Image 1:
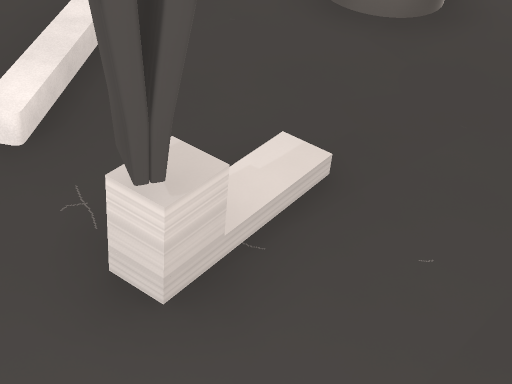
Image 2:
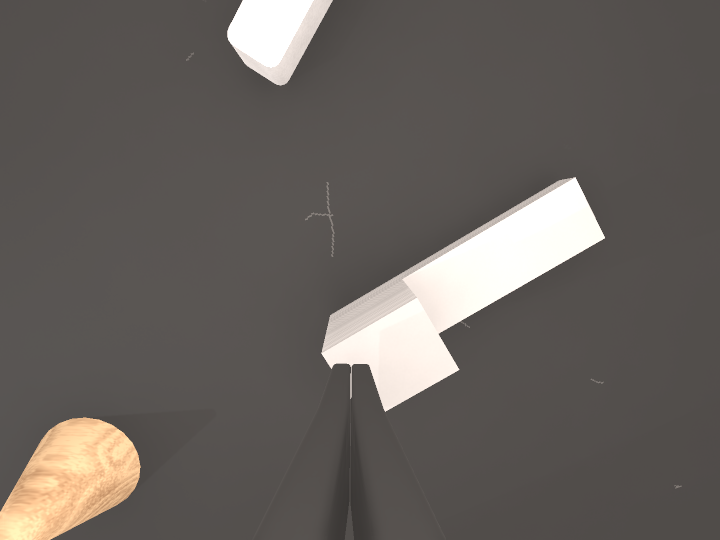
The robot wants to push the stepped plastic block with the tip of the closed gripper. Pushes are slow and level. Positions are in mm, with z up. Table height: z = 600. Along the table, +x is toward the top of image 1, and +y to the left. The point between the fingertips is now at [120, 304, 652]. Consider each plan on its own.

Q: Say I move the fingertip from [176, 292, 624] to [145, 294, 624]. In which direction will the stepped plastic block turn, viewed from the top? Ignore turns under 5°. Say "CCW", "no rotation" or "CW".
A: CCW

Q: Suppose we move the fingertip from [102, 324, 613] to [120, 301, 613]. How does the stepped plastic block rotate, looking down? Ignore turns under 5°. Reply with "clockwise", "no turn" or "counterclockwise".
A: no turn

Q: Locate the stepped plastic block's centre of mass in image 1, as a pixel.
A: [202, 207]

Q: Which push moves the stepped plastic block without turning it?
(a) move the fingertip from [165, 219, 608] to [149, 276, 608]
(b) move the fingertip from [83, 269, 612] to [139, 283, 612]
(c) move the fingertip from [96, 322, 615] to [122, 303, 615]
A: (c)

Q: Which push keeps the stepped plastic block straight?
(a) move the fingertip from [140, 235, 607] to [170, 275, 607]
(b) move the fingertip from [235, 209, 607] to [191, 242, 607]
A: (b)

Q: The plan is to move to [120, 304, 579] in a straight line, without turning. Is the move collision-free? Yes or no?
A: No

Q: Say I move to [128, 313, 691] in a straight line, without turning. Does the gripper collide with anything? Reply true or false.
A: false

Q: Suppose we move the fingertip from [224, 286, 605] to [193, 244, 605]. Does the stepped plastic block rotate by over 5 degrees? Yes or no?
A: Yes

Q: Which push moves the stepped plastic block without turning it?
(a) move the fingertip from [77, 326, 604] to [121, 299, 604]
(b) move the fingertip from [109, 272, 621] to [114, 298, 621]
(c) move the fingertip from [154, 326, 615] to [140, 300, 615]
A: (a)

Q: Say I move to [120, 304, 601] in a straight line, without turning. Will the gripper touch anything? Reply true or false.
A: true
